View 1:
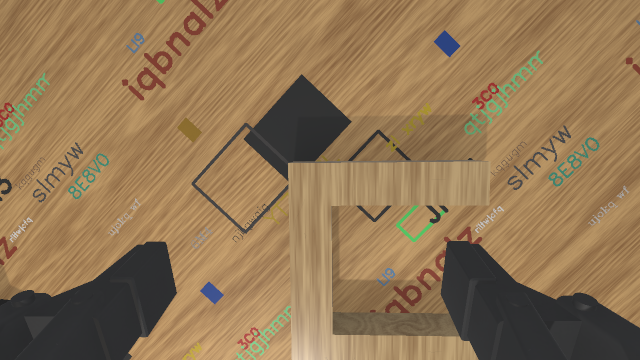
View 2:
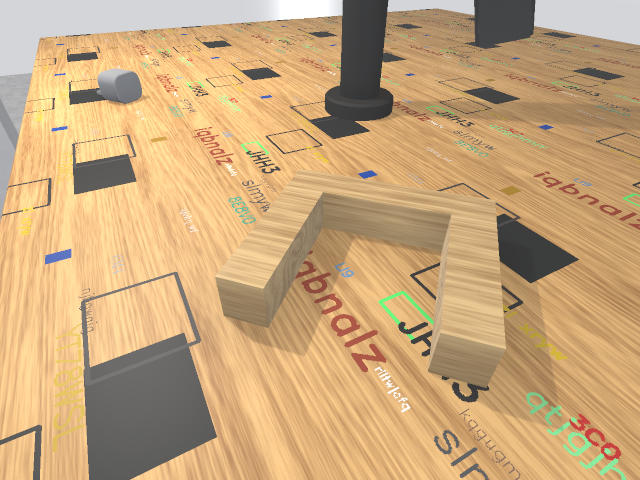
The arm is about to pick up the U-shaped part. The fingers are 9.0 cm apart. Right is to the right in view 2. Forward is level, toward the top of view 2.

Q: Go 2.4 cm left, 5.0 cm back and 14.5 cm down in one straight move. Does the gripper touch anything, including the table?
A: Yes
